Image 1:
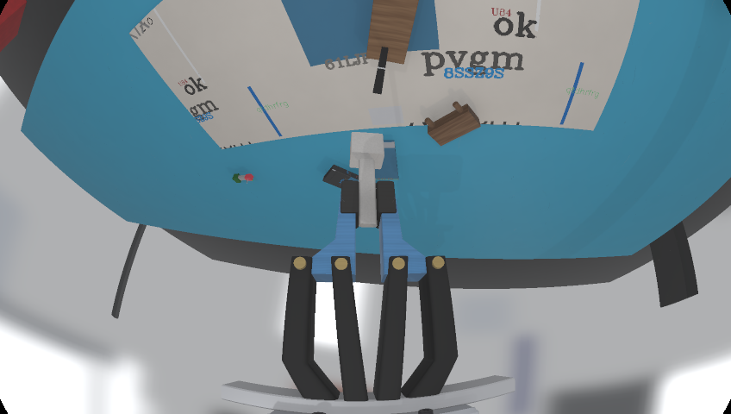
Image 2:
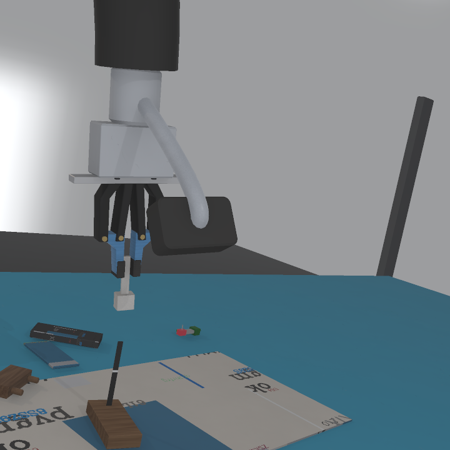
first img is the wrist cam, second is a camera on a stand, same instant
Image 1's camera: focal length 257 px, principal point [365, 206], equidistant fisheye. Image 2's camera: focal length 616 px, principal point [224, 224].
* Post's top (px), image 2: [120, 341]
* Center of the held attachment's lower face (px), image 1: [366, 140]
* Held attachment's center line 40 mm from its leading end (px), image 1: [367, 205]
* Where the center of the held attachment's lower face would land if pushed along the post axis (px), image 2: [118, 337]
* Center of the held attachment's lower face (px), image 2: [123, 308]
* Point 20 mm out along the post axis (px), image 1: [373, 114]
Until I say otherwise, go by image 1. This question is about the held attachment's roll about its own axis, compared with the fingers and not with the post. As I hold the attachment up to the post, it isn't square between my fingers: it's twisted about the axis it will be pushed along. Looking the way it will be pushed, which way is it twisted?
Clockwise
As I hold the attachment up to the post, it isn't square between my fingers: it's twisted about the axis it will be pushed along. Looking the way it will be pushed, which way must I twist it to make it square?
Counterclockwise
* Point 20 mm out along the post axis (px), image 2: [124, 320]
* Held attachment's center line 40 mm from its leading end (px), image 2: [125, 266]
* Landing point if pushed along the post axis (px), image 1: [372, 107]
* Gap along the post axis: 28.3 mm
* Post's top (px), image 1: [377, 93]
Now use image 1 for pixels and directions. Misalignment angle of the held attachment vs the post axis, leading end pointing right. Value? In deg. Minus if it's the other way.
-8
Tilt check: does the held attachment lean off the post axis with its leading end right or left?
Left
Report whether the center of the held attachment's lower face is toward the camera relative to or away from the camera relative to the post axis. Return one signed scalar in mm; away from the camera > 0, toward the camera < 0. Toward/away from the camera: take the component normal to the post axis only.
+11.5
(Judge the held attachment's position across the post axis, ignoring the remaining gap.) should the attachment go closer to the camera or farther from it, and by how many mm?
closer to the camera, 11.5 mm
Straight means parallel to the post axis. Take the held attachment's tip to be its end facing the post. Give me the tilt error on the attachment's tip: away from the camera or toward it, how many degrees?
Away from the camera, 2°
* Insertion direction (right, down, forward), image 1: [0.13, -0.87, 0.48]
